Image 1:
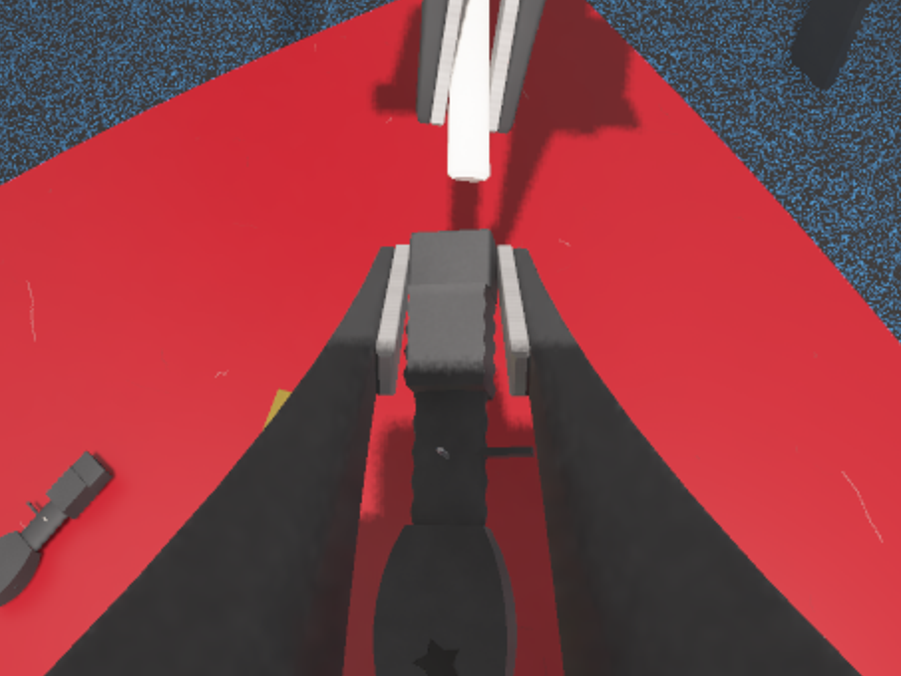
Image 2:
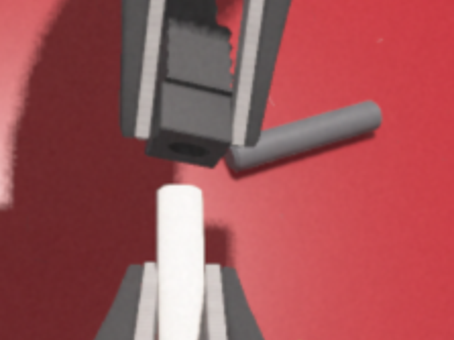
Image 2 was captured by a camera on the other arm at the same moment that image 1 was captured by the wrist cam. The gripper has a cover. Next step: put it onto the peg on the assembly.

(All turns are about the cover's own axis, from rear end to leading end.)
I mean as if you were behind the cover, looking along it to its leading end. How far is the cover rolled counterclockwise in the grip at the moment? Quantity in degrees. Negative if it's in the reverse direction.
10.6
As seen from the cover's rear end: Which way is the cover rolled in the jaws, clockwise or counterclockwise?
Counterclockwise
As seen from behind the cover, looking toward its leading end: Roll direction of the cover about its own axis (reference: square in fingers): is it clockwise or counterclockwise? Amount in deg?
Counterclockwise, 10.6°
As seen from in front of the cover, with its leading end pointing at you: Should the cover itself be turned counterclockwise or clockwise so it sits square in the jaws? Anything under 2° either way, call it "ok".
Counterclockwise
